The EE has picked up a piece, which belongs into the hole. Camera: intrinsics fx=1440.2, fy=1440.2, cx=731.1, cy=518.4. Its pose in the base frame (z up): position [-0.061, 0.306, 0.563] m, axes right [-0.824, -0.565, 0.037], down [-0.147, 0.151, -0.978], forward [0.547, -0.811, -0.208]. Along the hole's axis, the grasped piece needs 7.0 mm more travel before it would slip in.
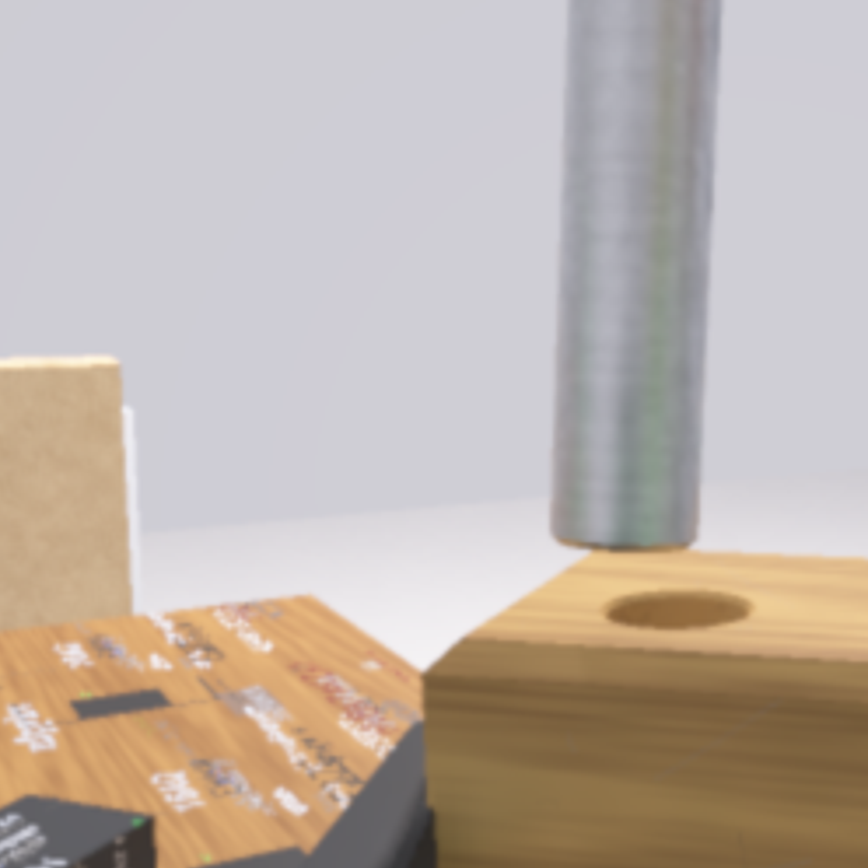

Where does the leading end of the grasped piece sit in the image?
x=623, y=544
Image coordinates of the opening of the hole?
x=677, y=608
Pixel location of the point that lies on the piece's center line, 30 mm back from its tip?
x=641, y=103
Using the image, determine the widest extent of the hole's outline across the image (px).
143 px
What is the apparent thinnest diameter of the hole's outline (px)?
36 px
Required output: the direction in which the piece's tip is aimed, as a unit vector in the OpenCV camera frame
[-0.05, 0.99, 0.10]
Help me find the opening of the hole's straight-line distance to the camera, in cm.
11.1 cm
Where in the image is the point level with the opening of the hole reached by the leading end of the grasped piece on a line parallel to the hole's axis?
x=626, y=641
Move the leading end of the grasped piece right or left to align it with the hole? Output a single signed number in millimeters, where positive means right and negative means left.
3.8
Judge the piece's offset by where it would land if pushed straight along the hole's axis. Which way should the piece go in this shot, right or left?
It should go right.
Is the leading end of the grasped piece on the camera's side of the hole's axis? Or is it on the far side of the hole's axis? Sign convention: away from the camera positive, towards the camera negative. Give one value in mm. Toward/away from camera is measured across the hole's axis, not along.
-8.8
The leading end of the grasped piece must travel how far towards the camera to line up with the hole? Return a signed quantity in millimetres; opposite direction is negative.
-8.8
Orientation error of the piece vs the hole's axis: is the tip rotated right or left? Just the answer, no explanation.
left
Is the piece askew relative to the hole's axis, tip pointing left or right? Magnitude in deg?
left, 3°
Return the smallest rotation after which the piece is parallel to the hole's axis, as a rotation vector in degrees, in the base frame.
[-6, 0, 0]
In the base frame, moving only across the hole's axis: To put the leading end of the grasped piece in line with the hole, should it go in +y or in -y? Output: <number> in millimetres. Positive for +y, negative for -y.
-9.3
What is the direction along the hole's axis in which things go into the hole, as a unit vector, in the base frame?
[-0.05, -0.01, -1.00]
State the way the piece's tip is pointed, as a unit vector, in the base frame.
[-0.05, 0.09, -0.99]
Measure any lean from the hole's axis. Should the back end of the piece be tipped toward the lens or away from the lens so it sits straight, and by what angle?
Toward the lens, 5°
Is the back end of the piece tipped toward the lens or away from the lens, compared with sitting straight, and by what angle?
Away from the lens, 5°
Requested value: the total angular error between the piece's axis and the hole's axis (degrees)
6°
